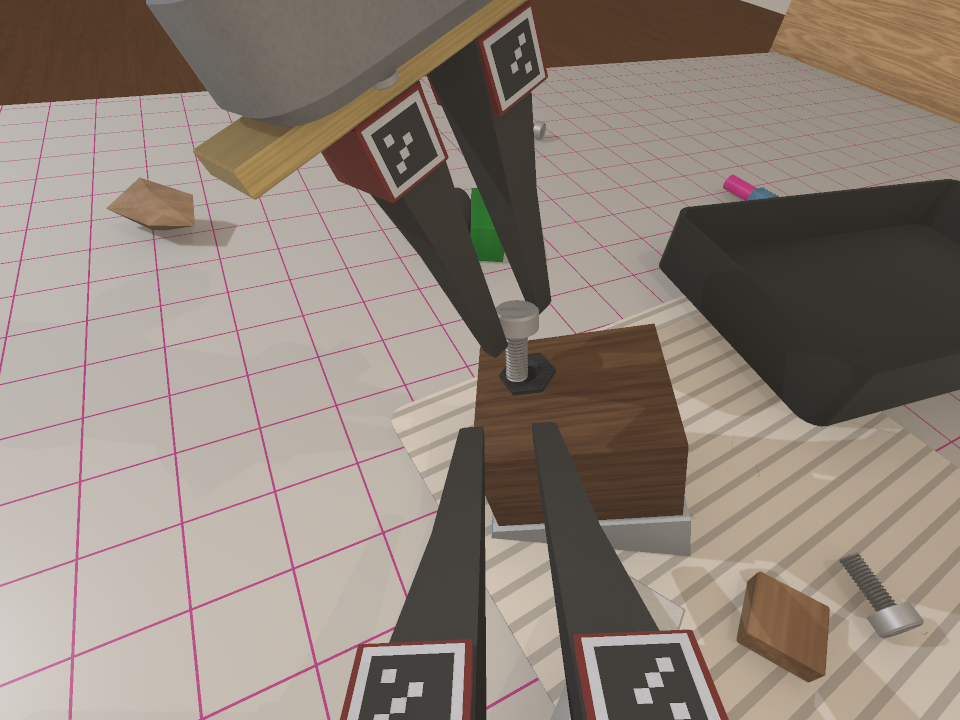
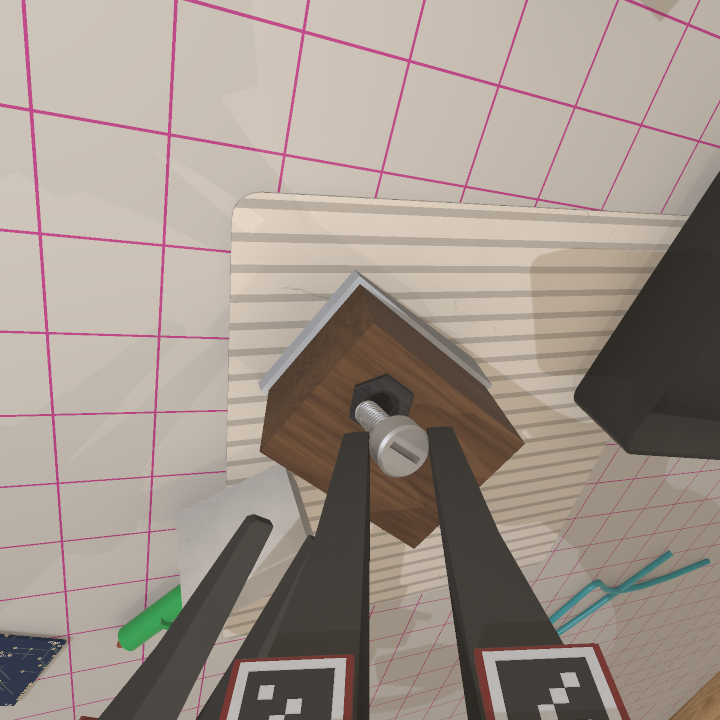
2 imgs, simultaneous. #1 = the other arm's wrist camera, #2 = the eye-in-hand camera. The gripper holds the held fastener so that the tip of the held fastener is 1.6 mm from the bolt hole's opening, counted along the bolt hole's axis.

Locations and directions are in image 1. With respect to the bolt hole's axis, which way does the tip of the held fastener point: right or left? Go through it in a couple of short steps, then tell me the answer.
Tip at (516, 376)
20 mm back along its center line: (516, 327)
If it were straight, that would be at (505, 336)
The difference has a component of 12.4 px right
At about 2.97 px/mm, that's 12.4 / 2.97 = 4.2 mm
Its tail end leans asin(4.2 / 20) = 12° that way, so its tip points left
So: left

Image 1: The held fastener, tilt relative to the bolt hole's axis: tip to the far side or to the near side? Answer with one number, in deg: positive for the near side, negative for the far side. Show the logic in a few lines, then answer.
Tip at (516, 376)
20 mm back along its center line: (516, 327)
If it were straight, that would be at (505, 336)
The difference has a component of 7.6 px to the far side
At about 1.96 px/mm, that's 7.6 / 1.96 = 3.9 mm
Its tail end leans asin(3.9 / 20) = 11° that way, so its tip points to the near side
So: 11

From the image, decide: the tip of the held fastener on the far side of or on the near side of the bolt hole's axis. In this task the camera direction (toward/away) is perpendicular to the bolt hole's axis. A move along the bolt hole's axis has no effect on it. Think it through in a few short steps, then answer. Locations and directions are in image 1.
Image 1: tip at (516, 376), bolt hole at (526, 371)
Image 2: tip at (366, 411), bolt hole at (381, 407)
Let g be the gap along the axis, d the offset away from image 1's camera, and s the offset to the right in image 1
s ≈ -3.9 mm
In image 1 it looks -1.0 mm out along the axis: 0.69 g + 0.72 d + 0.01 s = -1.0
In image 2 it looks 0.2 mm out along the axis: 0.49 g - 0.63 d + 0.61 s = 0.2
Solving: g = 1.6 mm, d = -2.9 mm
So: near side
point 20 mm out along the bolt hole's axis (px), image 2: (390, 441)
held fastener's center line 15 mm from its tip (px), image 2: (386, 432)
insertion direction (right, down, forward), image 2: [-0.10, -0.39, 0.92]
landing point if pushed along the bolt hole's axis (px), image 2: (365, 409)
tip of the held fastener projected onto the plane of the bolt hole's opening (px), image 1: (517, 379)

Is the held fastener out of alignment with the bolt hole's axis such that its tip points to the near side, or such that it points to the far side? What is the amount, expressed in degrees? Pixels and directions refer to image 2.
0°

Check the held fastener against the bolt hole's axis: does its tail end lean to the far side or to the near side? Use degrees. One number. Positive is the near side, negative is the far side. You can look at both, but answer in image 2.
0
